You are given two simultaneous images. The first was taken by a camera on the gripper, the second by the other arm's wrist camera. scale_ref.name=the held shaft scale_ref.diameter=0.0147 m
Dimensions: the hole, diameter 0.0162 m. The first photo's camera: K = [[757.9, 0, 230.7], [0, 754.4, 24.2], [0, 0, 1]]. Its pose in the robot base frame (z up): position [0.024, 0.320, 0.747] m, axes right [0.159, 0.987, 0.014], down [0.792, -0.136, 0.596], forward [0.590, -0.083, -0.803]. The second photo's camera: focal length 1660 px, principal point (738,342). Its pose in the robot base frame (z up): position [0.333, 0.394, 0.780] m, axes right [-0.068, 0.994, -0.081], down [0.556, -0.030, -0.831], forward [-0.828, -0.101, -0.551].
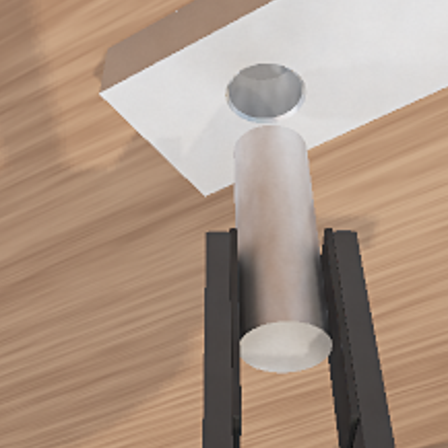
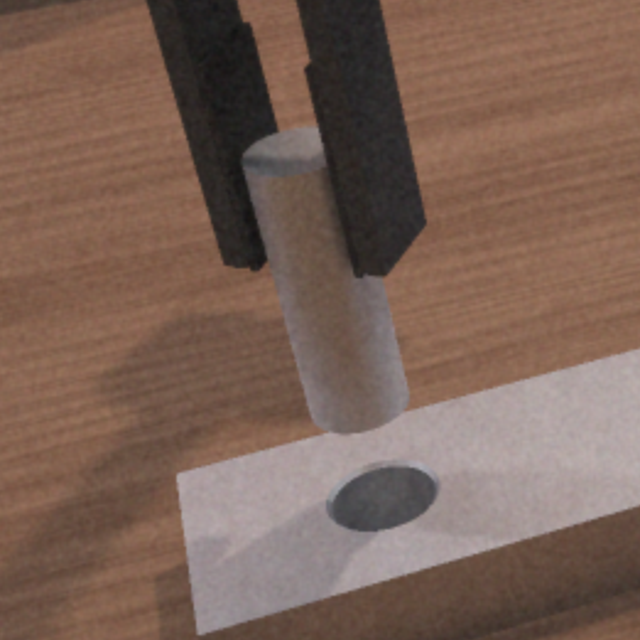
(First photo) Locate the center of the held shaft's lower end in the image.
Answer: (270,151)
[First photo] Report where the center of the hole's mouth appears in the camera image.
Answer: (265,94)
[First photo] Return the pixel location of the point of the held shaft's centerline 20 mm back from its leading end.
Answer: (276,231)
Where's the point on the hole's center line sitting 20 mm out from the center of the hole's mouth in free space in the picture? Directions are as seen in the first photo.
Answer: (270,161)
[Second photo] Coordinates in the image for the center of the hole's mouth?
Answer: (383,494)
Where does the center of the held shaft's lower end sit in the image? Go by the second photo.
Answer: (360,404)
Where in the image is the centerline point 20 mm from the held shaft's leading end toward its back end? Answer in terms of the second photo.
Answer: (331,291)
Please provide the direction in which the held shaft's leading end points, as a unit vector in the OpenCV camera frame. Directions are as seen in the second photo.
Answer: [0.08, 0.83, 0.55]
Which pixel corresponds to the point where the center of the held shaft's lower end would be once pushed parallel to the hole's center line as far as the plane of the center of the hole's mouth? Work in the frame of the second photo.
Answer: (383,494)
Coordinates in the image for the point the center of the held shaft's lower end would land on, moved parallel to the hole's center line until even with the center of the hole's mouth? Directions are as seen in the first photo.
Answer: (265,94)
